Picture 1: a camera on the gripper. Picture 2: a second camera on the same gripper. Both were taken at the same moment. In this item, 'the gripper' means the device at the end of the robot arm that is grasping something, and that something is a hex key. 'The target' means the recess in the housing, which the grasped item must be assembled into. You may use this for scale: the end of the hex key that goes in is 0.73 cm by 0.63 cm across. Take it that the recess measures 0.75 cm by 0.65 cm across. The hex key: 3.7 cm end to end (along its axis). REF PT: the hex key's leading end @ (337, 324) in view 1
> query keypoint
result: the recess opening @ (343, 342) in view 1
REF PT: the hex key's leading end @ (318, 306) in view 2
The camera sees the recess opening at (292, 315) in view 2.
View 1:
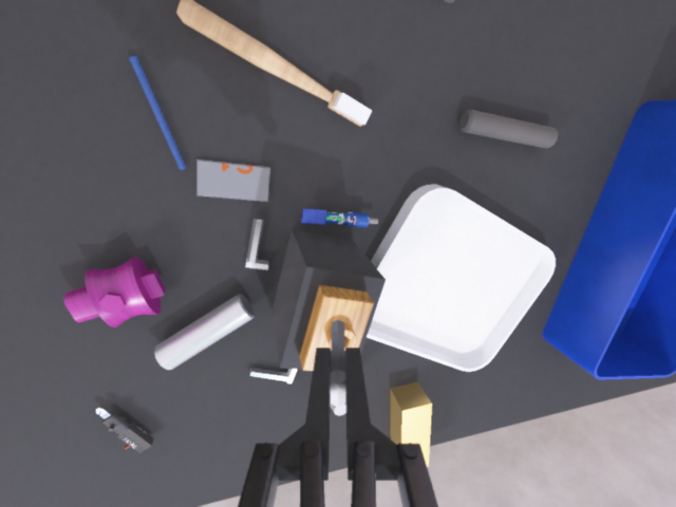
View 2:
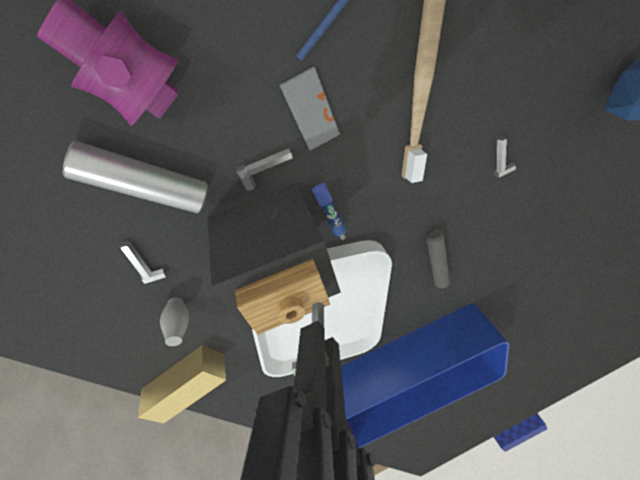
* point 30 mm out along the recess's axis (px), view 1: (360, 381)
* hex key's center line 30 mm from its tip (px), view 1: (337, 376)
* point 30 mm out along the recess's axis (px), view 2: (306, 363)
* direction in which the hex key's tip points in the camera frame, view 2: [0.00, -0.54, 0.84]
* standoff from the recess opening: 8.3 mm
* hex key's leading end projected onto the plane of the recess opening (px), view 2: (313, 294)
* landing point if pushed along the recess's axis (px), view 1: (334, 315)
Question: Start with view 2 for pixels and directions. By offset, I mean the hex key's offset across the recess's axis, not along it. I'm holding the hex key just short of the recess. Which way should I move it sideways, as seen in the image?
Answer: Left.
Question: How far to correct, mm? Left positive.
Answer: 14.5 mm
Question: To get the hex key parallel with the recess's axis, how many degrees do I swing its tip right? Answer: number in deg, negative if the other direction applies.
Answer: -15.3
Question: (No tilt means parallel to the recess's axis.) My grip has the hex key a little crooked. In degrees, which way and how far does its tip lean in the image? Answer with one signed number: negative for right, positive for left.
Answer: -15.3°
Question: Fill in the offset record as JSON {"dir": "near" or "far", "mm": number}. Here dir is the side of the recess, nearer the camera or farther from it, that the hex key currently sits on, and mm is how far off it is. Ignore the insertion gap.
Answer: {"dir": "near", "mm": 10.7}
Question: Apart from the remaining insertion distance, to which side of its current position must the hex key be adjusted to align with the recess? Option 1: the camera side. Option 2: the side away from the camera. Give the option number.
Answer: 2
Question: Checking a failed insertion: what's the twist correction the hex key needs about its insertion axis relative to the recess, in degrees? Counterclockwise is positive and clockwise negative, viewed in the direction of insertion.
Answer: -17.2°
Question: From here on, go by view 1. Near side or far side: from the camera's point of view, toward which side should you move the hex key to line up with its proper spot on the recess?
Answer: Far side
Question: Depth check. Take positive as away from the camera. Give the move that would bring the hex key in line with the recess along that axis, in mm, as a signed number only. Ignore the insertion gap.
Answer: +17.9
